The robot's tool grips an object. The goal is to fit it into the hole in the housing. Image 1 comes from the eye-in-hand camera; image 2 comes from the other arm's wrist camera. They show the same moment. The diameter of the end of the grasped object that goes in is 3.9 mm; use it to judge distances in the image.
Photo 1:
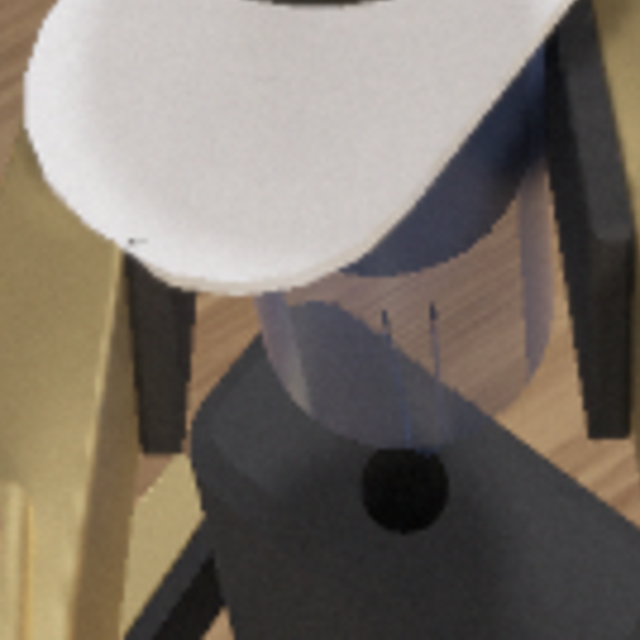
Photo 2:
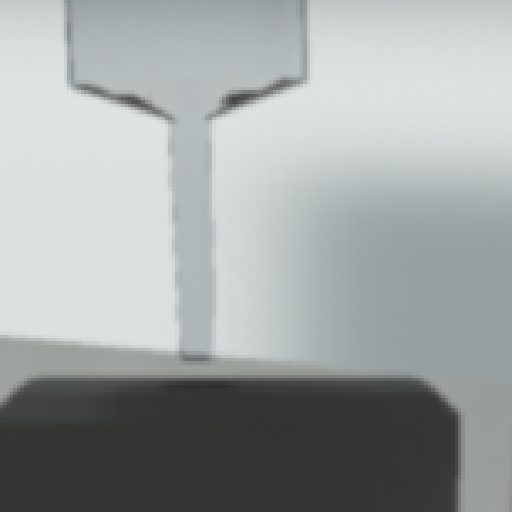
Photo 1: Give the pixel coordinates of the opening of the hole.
[404, 486]

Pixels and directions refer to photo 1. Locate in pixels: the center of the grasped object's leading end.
[426, 435]

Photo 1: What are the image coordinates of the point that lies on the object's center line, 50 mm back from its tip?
[378, 109]

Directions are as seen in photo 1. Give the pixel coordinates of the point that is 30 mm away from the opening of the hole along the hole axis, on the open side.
[393, 313]

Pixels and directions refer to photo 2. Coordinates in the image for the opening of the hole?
[202, 384]

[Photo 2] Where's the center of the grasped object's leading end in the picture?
[197, 359]

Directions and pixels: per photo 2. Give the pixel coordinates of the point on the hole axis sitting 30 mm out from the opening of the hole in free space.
[201, 32]

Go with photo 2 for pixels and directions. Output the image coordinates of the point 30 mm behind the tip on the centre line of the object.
[186, 15]

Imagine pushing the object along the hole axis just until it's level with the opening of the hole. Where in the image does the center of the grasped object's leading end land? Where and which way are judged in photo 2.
[197, 379]

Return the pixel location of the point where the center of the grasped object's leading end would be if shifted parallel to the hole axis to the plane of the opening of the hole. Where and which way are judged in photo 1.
[426, 444]

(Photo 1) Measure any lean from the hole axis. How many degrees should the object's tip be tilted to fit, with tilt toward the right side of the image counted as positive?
-2°

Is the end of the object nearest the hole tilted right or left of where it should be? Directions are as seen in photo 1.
right

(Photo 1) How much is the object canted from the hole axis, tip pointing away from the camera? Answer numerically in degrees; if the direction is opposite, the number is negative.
0

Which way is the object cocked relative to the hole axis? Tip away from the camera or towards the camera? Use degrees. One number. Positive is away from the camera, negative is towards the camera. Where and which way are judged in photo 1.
0

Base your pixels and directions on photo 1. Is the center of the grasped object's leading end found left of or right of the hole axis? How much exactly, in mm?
Right, 1.9 mm

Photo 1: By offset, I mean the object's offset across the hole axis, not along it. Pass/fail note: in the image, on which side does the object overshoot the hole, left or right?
Right

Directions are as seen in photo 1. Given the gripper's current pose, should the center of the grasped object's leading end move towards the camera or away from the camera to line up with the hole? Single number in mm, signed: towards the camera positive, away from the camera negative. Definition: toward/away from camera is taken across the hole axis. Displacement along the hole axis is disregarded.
3.1

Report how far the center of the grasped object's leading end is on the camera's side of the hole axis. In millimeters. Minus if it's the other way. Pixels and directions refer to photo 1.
-3.1

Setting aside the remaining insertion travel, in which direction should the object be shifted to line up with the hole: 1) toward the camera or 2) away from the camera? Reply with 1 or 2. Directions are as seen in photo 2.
1

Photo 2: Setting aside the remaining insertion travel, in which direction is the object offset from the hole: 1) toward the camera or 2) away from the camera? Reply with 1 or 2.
2

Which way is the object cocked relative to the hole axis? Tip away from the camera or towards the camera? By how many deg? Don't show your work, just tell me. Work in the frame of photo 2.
Away, 2°
